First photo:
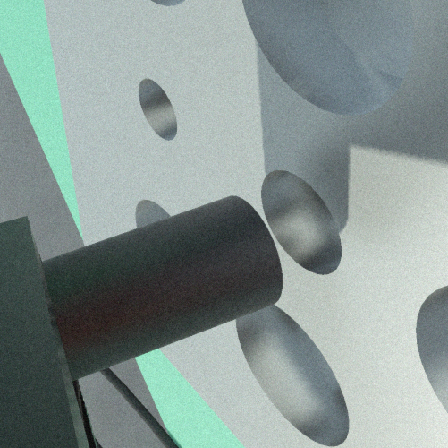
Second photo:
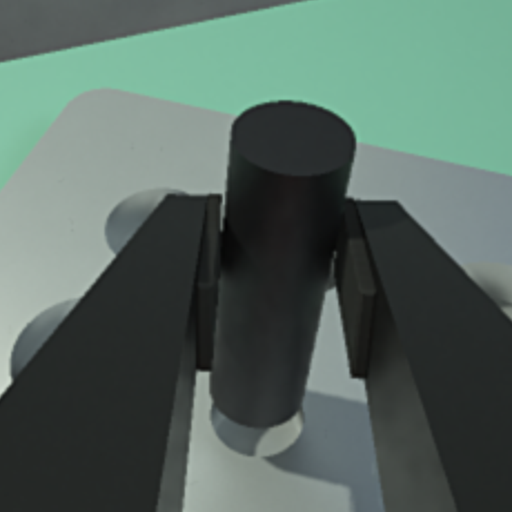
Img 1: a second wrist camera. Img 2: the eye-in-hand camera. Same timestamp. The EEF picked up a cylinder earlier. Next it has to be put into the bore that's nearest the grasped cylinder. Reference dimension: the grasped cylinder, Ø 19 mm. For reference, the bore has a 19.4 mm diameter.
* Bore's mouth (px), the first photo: (299, 222)
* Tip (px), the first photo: (249, 250)
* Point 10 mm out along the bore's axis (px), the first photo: (251, 248)
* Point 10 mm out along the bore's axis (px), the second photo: (256, 388)
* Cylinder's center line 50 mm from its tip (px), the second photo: (284, 197)
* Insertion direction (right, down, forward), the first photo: [0.87, -0.42, 0.24]
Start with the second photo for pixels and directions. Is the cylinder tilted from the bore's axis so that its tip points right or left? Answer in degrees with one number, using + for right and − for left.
-6
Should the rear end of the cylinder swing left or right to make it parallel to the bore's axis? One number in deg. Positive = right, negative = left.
-6
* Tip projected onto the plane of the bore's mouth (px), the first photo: (300, 223)
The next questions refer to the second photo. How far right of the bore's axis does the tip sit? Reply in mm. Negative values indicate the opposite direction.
0
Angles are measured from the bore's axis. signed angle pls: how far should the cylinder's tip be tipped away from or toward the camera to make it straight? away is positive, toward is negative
+6°
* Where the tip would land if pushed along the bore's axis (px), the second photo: (256, 414)
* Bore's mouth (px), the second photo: (256, 414)
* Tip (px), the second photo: (256, 387)
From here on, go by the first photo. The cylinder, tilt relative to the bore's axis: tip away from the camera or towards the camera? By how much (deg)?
Towards, 2°
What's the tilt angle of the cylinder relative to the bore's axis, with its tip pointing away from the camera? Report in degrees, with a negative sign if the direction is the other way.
-2
